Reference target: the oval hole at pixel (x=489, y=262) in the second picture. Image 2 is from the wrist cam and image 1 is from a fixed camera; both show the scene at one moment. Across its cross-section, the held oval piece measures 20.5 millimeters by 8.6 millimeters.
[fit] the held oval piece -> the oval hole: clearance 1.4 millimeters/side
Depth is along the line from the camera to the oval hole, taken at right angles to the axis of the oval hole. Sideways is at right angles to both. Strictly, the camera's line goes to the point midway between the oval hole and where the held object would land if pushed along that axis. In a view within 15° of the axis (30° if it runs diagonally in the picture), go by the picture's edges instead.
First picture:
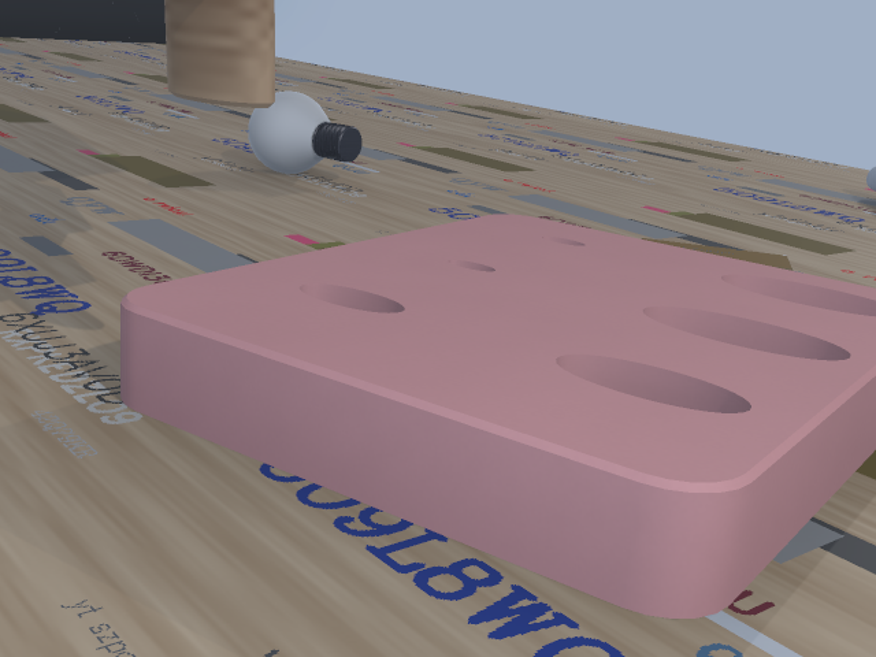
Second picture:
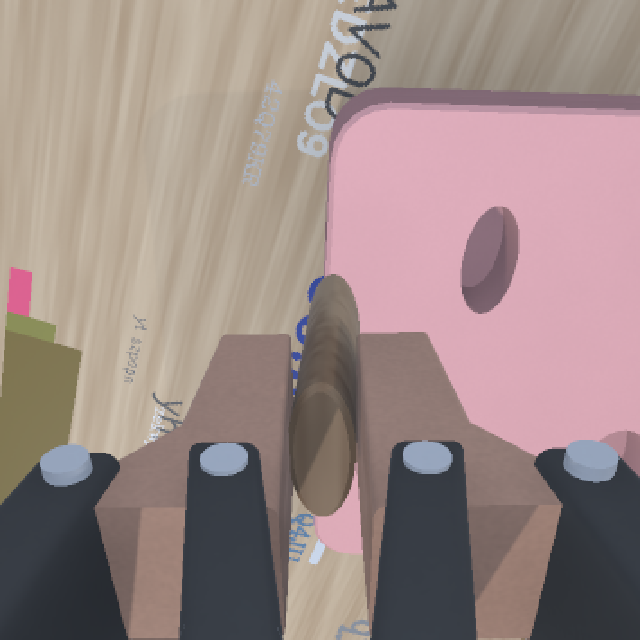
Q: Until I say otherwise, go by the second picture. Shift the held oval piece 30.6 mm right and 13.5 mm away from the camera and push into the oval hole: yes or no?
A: No. Tilt the held oval piece's tail end 3° right, pivoting on its tip. Twist it 3° clockwise, as seen from its tail end. Then make that move, and guide it straight in.

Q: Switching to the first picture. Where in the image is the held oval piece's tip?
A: (220, 100)

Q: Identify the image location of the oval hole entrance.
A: (351, 297)

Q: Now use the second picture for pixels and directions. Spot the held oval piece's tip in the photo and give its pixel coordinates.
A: (333, 331)

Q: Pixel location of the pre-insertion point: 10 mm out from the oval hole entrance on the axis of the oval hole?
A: (499, 280)

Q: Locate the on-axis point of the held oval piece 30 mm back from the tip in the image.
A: (323, 432)

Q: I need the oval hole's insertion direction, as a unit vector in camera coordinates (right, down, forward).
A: [0.02, -0.57, 0.82]

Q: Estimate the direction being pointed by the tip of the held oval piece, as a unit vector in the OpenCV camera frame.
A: [0.08, -0.56, 0.83]

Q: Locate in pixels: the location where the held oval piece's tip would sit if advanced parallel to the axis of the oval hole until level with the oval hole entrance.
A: (330, 252)

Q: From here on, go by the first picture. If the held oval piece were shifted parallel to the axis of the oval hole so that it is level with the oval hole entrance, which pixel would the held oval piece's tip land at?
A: (215, 331)

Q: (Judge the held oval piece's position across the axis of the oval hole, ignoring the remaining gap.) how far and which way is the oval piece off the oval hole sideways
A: 23.1 mm left

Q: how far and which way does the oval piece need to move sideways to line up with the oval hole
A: 23.1 mm right
